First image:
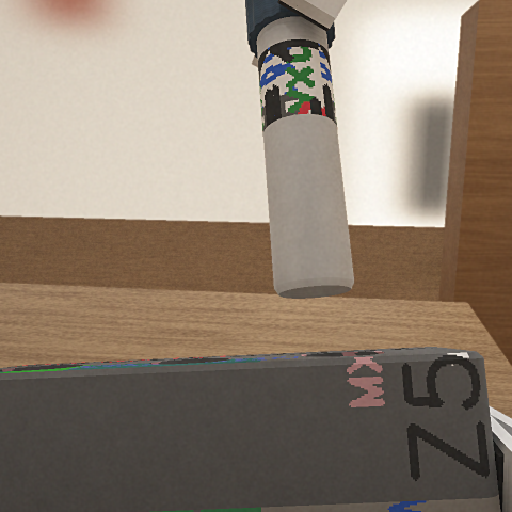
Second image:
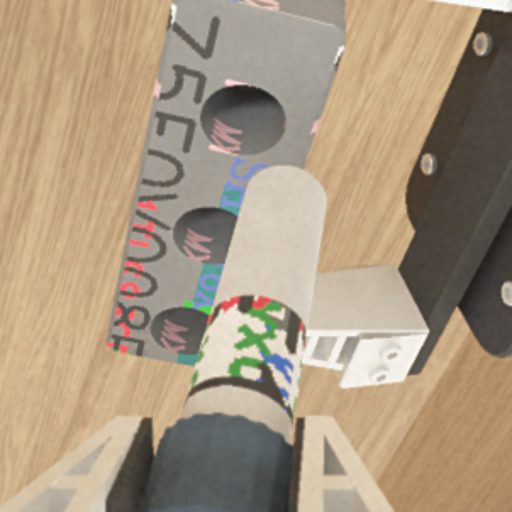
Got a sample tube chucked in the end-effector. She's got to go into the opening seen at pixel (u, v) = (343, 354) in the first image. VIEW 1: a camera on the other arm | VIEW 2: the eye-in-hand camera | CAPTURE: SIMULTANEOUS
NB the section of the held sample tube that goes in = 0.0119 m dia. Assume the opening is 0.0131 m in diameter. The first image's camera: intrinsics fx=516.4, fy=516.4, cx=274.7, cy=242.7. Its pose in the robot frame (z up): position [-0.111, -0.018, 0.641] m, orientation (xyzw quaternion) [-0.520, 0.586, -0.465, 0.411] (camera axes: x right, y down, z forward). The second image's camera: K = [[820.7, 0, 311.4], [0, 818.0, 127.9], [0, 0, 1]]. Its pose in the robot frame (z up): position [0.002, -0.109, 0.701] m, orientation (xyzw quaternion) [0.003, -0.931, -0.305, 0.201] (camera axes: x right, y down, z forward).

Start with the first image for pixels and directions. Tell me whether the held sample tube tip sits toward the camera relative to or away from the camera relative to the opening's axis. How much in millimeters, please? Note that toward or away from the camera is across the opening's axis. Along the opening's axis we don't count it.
8.7 mm toward

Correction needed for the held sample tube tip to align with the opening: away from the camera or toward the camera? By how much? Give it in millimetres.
8.7 mm away

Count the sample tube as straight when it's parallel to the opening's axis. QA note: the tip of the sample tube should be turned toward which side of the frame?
Left

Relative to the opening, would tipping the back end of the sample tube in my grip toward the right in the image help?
Yes

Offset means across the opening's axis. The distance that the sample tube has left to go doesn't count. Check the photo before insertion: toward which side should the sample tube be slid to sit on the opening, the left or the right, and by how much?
The right, 3.8 mm
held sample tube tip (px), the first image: [314, 292]
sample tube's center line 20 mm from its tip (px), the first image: [303, 167]
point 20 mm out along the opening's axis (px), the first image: [335, 232]
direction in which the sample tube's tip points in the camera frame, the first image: [0.07, 0.96, -0.26]
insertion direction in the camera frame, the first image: [0.05, 0.99, -0.17]
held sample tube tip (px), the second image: [287, 194]
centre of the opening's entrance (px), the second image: [243, 120]
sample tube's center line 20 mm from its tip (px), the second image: [265, 293]
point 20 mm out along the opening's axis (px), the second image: [230, 205]
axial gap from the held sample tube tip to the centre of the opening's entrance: 9.5 mm
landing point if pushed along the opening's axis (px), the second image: [289, 155]
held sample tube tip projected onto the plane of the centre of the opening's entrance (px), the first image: [318, 358]

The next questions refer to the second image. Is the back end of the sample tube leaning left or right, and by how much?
Left, 5.6°

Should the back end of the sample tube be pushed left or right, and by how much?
Right, 5.6°
